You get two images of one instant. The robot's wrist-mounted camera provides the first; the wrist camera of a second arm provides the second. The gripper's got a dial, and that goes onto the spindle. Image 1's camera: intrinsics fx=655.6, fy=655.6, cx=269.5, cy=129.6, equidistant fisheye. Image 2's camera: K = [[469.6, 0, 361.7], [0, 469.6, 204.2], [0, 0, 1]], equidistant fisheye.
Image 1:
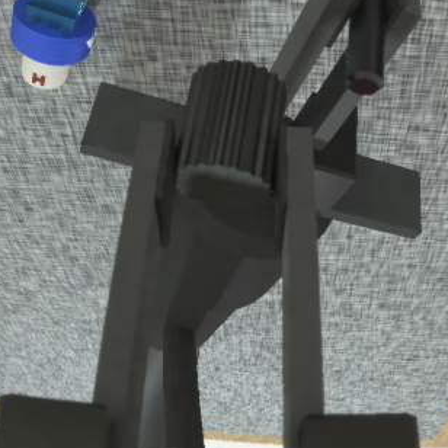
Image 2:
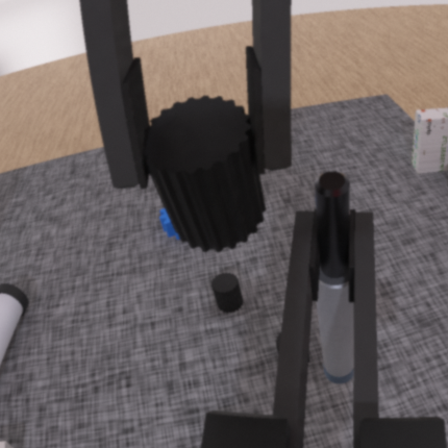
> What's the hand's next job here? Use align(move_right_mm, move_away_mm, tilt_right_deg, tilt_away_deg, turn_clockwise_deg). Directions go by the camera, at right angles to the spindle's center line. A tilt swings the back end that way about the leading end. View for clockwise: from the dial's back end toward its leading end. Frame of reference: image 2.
align(24.7, 4.8, 0, 2, 0)
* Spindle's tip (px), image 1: (364, 87)
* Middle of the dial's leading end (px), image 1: (239, 87)
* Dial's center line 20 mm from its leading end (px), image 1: (223, 176)
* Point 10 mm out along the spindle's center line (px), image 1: (361, 129)
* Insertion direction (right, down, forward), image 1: [0.13, -0.85, 0.52]
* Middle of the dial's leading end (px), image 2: (218, 212)
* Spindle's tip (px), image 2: (332, 180)
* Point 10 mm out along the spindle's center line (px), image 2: (331, 146)
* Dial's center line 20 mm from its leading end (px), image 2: (197, 141)
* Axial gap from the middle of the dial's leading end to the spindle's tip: 1.3 mm
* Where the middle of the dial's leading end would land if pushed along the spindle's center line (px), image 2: (220, 216)
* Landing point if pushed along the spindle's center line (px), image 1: (240, 82)
